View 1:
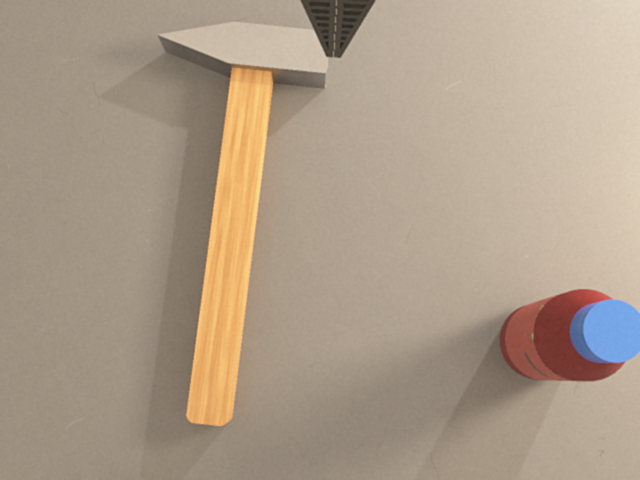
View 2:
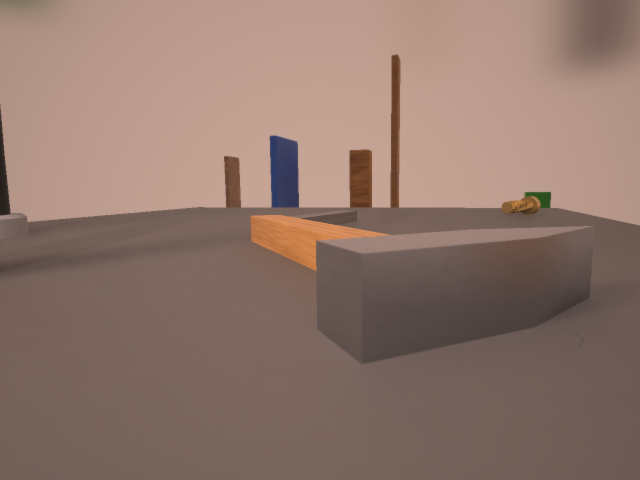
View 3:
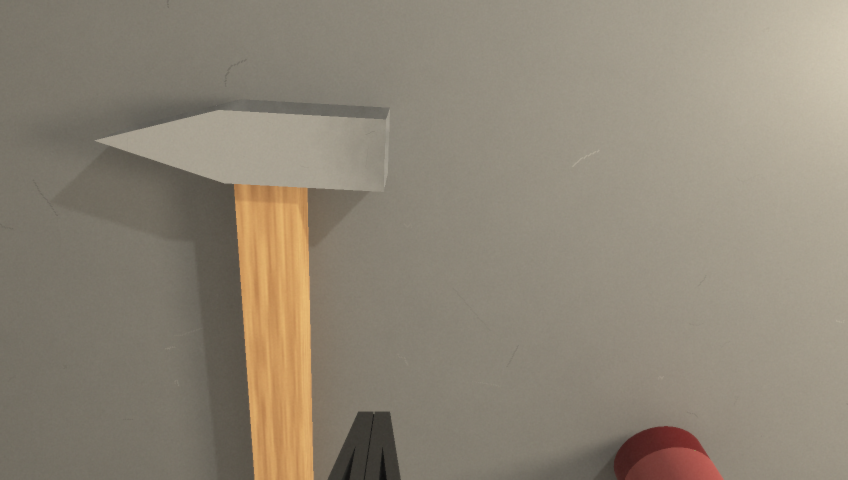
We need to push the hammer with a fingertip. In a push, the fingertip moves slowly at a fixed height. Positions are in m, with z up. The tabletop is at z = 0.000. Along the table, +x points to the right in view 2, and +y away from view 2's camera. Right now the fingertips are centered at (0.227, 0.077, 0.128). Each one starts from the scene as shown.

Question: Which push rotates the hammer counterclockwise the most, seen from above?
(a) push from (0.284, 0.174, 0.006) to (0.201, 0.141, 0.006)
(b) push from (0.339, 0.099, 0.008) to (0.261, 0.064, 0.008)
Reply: (a)
